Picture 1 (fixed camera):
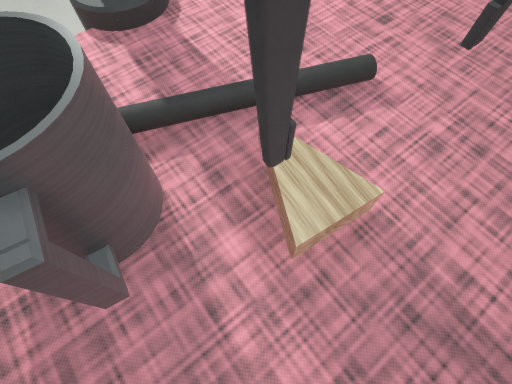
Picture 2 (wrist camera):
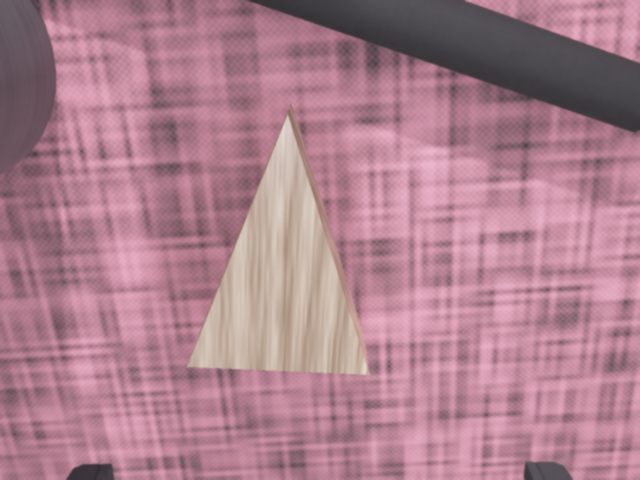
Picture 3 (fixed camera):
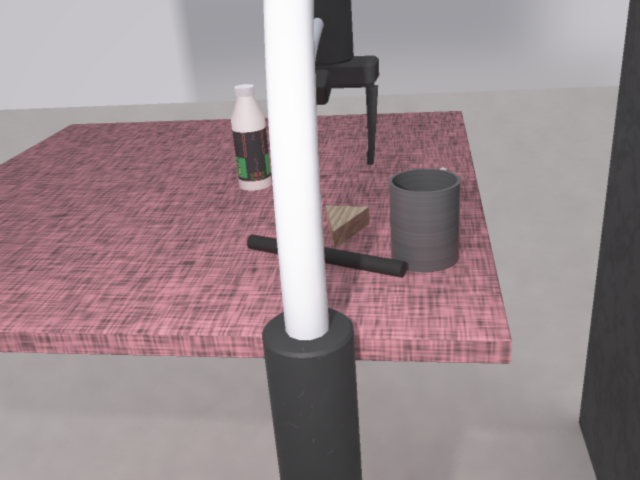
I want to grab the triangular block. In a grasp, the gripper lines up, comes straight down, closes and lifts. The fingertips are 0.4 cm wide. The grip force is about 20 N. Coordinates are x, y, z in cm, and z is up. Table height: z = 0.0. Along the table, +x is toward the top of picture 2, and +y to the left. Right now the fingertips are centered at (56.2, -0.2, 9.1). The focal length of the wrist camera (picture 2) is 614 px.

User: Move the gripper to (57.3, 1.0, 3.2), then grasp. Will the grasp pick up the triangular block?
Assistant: No

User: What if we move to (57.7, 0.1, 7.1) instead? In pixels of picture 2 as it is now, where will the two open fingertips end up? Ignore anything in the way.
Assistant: (119, 363) and (493, 361)

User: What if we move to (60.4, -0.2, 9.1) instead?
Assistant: (89, 304) and (548, 302)

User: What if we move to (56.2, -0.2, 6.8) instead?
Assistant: (141, 406) and (495, 405)

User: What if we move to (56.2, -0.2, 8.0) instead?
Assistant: (128, 437) and (509, 435)
